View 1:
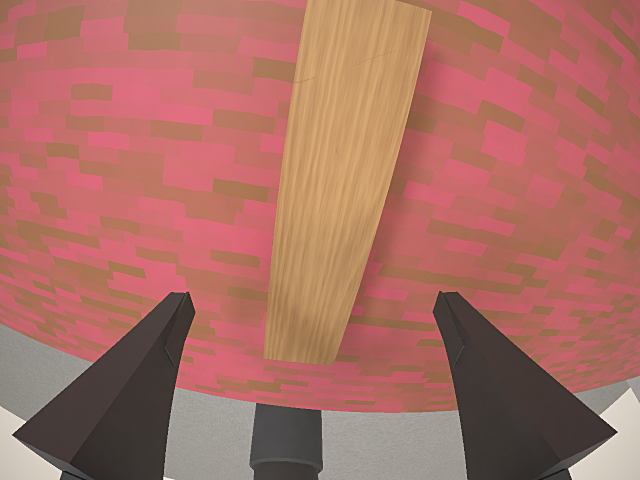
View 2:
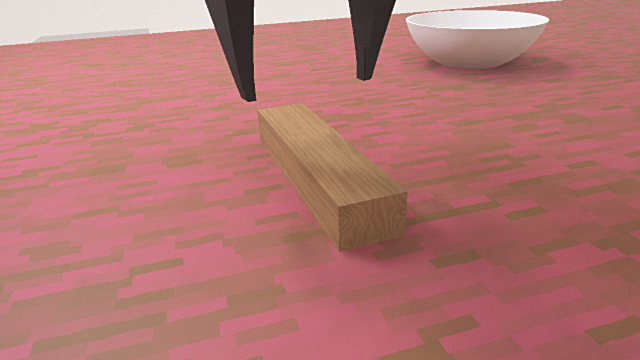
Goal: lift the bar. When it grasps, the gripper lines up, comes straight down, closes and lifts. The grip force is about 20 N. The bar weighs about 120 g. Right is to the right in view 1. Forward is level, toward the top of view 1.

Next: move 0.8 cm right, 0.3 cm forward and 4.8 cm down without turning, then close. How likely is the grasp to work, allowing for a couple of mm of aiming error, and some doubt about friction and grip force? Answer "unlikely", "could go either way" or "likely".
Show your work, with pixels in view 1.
Open fingertips: (242, 219) and (418, 219)
Their height above the table: 1.7 cm
Way in: clear.
The fingers overlap it by 1.0 cm from their tips.
Width at the pads: 4.0 cm
Once gripped, the pads press on it about 10° from head-on.
Weight: about 120 g
Center of mass: (324, 213), 0.1 cm horizontally from the middle of where it's gripped
The pads can hold that.
Answer: likely
